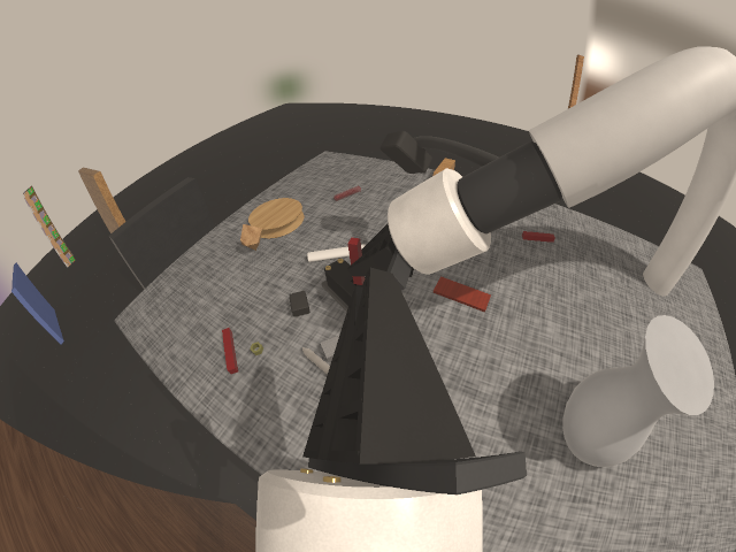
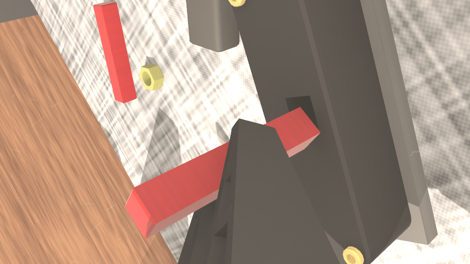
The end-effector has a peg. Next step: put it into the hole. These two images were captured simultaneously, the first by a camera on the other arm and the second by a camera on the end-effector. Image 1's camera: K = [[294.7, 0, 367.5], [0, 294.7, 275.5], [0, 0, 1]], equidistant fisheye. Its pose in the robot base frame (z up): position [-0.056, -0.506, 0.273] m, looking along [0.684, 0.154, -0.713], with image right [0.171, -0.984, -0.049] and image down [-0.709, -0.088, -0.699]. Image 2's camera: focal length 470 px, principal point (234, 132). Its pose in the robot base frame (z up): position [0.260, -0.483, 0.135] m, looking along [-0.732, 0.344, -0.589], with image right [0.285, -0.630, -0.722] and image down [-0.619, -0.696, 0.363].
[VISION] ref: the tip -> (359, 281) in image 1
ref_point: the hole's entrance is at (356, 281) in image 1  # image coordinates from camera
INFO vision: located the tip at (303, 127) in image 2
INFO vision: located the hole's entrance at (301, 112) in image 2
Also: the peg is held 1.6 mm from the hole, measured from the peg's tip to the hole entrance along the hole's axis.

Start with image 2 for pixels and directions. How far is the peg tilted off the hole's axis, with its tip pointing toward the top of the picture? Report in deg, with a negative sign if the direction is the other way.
-1.1

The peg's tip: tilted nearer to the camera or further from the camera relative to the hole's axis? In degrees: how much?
nearer, 0.6 degrees

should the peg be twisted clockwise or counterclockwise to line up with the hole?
clockwise

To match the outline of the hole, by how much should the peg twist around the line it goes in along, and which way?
Clockwise, 33.0°.

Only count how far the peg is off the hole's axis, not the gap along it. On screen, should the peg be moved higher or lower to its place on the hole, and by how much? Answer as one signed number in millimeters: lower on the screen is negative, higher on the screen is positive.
+4.3 mm

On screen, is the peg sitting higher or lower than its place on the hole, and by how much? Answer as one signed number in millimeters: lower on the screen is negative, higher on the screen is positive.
-4.3 mm
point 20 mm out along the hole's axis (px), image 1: (355, 268)
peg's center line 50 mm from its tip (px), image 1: (354, 247)
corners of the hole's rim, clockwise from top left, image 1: (350, 280), (357, 276), (363, 281), (355, 285)
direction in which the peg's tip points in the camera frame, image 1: [0.07, 0.70, 0.71]
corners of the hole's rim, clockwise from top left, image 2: (285, 98), (309, 95), (318, 128), (293, 128)
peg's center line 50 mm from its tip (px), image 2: (168, 198)
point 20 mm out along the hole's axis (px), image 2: (255, 136)
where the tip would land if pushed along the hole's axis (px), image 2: (307, 125)
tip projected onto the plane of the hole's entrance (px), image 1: (359, 282)

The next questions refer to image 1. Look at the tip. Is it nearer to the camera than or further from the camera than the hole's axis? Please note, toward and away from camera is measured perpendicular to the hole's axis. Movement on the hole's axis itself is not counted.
nearer

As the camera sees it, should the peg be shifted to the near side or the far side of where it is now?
the far side
